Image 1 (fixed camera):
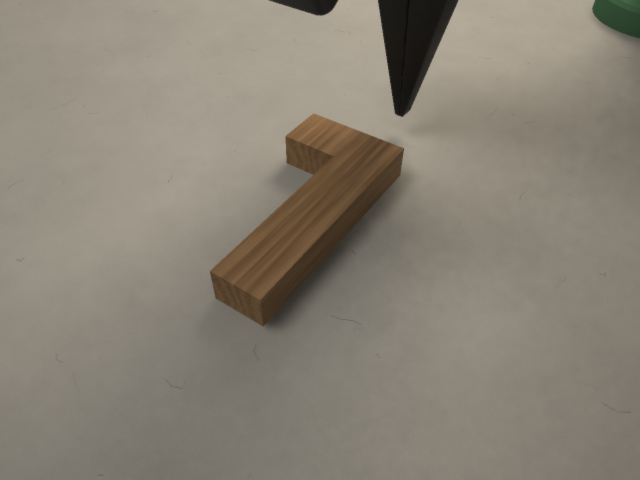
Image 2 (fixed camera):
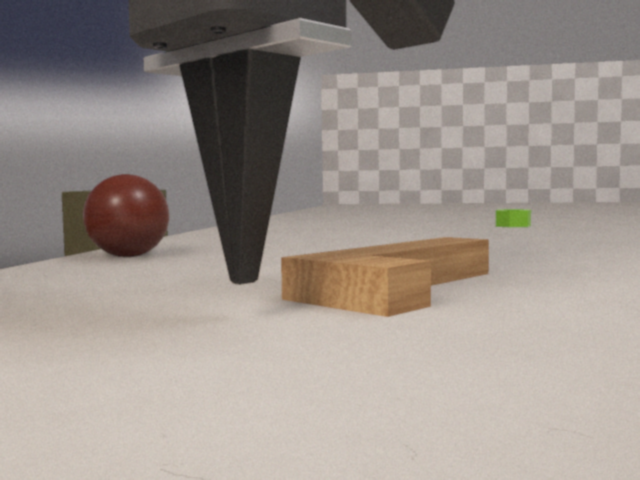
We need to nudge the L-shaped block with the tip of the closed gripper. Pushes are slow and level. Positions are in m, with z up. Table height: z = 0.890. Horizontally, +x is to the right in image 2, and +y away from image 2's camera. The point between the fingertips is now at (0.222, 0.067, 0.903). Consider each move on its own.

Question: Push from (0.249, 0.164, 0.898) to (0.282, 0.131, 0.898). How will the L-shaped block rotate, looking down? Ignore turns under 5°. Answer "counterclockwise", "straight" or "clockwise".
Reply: straight

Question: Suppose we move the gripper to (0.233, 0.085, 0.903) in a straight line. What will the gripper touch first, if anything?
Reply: Nothing

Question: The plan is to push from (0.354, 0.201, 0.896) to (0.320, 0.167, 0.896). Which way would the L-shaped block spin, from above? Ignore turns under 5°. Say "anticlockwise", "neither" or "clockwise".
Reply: neither
